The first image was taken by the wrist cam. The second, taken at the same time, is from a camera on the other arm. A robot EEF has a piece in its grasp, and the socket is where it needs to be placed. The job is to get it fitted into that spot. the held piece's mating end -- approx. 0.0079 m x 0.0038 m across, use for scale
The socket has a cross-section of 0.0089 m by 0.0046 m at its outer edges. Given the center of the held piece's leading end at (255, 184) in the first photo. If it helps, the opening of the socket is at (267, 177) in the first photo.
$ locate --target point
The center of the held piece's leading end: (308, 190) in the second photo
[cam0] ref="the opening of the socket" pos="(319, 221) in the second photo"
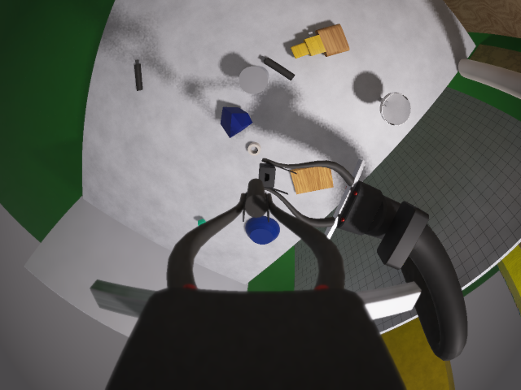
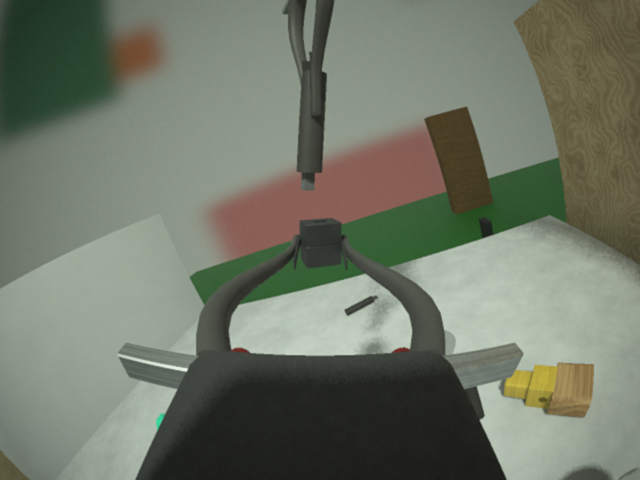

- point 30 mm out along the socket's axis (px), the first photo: (268, 185)
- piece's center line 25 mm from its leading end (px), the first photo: (255, 190)
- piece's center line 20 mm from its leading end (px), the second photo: (310, 155)
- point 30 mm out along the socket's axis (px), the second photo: (318, 166)
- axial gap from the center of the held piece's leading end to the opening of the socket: 16 mm
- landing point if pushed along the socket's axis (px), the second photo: (309, 218)
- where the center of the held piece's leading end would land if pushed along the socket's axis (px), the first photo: (255, 179)
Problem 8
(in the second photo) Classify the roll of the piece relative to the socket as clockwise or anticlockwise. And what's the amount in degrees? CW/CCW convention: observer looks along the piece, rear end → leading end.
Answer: Can't tell exactly from this view: probably between 11° clockwise and 19° anticlockwise. A closer look or another angle would help.
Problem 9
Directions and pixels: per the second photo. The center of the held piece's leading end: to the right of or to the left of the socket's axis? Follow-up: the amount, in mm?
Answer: 6 mm left
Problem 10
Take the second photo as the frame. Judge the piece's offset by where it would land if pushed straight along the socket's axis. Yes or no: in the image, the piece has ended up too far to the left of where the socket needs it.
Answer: Yes
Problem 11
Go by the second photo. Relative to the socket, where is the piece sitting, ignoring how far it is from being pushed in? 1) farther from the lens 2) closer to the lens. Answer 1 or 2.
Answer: 1
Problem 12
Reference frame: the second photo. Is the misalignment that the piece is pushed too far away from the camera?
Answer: Yes
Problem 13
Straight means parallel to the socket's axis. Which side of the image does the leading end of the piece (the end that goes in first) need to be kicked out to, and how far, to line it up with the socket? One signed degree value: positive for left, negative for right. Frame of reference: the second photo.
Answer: -4°
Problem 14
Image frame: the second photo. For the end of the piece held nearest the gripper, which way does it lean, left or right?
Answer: right
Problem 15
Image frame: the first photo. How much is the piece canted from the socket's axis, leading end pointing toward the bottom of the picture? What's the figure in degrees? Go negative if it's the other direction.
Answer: +4
